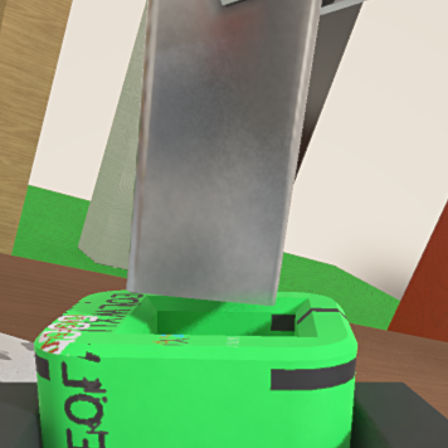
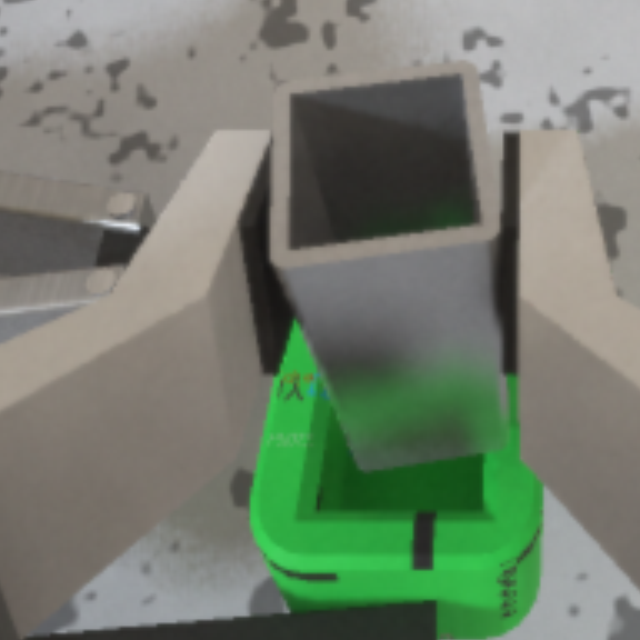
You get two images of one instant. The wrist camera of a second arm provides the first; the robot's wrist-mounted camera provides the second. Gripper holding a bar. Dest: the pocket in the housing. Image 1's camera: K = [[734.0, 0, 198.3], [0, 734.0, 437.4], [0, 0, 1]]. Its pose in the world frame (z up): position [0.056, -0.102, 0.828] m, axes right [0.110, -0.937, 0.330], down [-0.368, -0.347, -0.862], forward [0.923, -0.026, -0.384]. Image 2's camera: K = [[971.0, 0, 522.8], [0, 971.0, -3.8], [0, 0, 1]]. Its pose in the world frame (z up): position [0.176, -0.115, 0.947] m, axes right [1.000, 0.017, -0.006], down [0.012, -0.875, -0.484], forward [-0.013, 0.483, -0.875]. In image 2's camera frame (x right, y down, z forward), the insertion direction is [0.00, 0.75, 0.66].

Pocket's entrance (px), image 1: [221, 313]
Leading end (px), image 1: [198, 284]
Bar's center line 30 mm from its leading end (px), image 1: [224, 50]
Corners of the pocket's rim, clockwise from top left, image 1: [156, 297], [296, 299], [301, 333], [132, 330]
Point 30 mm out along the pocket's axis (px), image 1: [222, 77]
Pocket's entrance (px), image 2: [405, 421]
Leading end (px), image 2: [428, 383]
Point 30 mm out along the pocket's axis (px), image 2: [384, 301]
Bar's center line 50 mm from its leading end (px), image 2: [389, 193]
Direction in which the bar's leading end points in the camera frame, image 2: [0.00, 0.67, 0.74]
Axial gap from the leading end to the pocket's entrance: 4 mm
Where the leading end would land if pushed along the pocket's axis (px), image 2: [429, 396]
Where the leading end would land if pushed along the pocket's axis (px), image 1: [198, 308]
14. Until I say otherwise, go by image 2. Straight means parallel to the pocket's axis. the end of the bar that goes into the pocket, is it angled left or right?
right
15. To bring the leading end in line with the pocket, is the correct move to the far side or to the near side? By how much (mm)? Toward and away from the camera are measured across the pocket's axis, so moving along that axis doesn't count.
Near side, 3 mm
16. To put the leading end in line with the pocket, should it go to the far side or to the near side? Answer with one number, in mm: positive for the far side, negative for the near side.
-3
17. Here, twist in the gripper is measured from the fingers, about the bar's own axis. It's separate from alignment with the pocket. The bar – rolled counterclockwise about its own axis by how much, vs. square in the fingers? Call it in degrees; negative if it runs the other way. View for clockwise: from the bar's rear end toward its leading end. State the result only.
8.5
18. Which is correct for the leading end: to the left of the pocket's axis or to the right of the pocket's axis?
Right
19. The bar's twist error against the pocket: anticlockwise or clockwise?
The twist error is anticlockwise.
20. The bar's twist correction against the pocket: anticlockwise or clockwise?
The twist correction is clockwise.
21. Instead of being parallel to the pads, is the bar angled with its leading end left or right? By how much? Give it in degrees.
Right, 0.2°
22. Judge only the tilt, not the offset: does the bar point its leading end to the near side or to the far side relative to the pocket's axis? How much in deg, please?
Far side, 6.5°
